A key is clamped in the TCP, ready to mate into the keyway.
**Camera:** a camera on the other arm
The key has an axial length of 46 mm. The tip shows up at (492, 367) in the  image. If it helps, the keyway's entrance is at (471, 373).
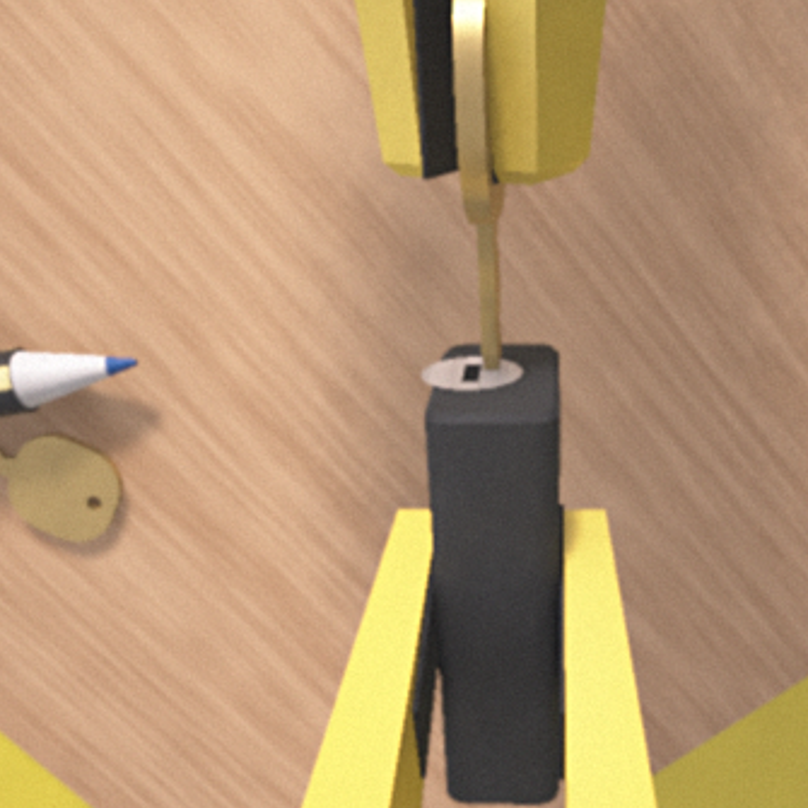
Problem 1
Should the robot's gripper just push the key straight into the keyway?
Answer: No. Twist the key 3° anticlockwise, as seen from its back end. Shift the key 2.7 mm to the left and 1.5 mm toward the viewer. Then guide it straight in.

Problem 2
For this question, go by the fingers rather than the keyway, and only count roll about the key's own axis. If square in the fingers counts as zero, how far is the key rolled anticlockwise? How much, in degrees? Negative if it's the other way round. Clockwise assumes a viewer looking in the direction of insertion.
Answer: 26

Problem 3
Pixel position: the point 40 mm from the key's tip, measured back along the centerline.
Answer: (481, 25)

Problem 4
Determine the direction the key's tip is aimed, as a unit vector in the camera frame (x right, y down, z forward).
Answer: [0.03, 0.88, 0.48]

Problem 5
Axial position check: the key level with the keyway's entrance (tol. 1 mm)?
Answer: yes

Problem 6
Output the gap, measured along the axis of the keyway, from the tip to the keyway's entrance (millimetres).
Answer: 0.2 mm

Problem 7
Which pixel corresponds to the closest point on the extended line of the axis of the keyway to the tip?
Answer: (471, 371)

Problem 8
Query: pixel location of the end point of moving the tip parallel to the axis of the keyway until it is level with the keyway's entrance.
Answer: (492, 368)
